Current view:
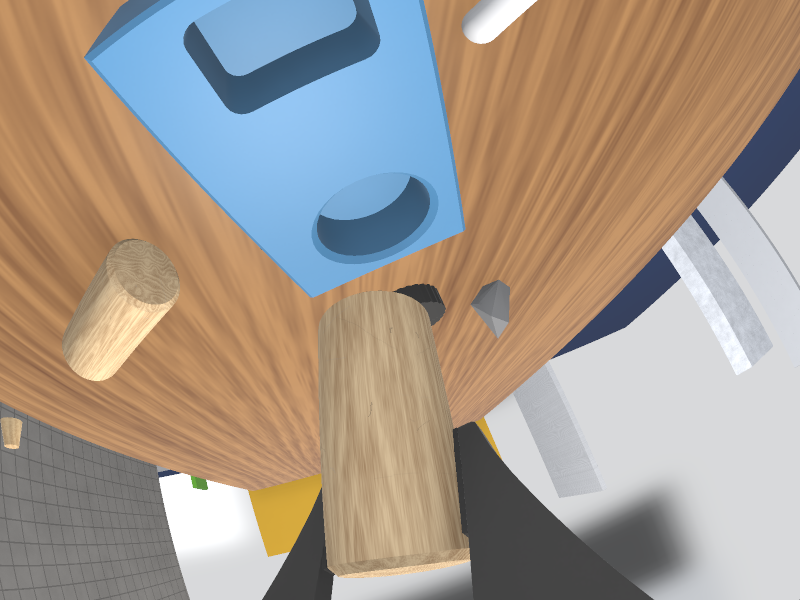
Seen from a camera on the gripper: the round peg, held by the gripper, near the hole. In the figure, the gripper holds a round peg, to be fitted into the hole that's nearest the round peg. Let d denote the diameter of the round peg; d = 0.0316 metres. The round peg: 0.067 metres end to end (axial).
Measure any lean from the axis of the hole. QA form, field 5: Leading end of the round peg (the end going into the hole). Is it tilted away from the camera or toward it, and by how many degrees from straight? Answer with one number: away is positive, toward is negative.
15.8°

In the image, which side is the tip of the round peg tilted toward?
Right

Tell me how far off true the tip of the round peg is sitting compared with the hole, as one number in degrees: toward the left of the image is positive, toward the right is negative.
-9.7°

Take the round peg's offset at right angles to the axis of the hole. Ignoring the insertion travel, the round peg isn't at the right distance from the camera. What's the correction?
Bring it closer to the camera.

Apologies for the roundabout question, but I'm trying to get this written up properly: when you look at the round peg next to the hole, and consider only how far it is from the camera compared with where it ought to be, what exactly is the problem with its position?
It's too far from the camera

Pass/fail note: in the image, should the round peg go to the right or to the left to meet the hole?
To the right

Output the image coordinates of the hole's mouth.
[376, 223]

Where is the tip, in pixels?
[373, 324]

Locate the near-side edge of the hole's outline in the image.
[364, 183]

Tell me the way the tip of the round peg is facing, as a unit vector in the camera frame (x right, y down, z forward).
[-0.13, -0.74, 0.66]

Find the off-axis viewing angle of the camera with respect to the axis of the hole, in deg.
52.1°

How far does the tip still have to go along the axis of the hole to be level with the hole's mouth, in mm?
26.9 mm

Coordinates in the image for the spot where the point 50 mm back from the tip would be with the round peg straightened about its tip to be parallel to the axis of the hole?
[438, 494]

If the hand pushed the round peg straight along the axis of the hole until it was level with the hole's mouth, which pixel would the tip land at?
[347, 251]

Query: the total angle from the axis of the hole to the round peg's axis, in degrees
18.5°
